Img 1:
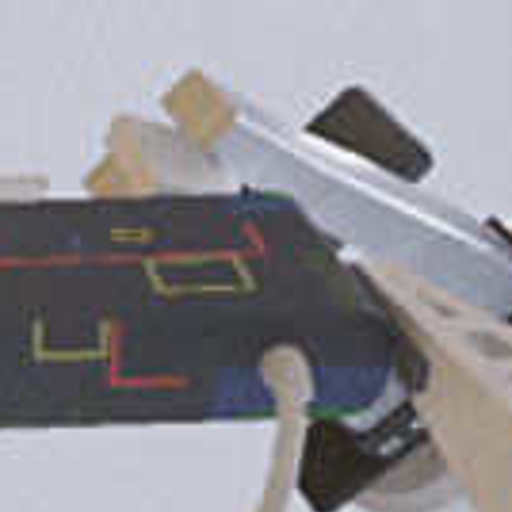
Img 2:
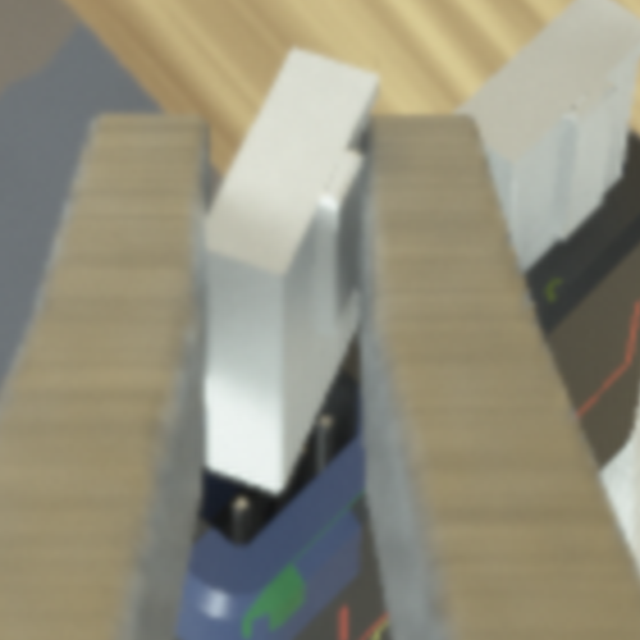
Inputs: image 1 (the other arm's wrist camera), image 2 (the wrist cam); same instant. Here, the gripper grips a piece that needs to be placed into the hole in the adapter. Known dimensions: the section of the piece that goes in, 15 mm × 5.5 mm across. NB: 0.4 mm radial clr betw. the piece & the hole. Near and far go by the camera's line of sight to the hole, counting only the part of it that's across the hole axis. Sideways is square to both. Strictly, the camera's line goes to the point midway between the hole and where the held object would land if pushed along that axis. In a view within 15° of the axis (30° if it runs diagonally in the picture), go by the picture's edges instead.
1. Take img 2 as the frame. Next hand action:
Turn the piece 20° clockwise, as seen from its tail end. Then guide it straight in.

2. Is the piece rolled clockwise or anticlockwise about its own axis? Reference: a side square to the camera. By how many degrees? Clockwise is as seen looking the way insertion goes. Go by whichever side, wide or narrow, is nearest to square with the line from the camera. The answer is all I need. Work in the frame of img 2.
21° clockwise

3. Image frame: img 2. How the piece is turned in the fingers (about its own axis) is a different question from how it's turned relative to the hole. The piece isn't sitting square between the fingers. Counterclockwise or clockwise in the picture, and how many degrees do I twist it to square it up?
Counterclockwise, 22°

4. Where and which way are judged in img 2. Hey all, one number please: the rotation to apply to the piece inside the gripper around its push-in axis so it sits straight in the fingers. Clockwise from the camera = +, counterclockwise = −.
-22°
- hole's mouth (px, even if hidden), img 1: [208, 234]
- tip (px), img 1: [196, 211]
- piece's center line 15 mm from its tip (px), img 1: [173, 170]
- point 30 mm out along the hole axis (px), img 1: [162, 153]
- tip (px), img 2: [284, 392]
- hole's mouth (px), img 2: [284, 451]
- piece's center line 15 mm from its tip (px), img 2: [286, 267]
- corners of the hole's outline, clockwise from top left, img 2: [175, 497], [324, 354], [389, 405], [241, 552]
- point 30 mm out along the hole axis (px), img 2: [290, 203]
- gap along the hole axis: 8 mm
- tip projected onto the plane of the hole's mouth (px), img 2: [282, 452]
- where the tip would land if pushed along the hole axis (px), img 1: [209, 234]
